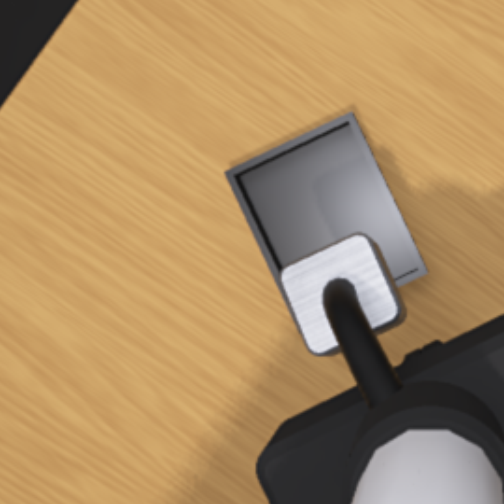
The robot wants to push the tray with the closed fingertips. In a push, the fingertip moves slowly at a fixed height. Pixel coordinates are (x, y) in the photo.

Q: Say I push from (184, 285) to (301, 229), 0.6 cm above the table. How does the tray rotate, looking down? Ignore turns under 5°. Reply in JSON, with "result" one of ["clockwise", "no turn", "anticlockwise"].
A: {"result": "no turn"}
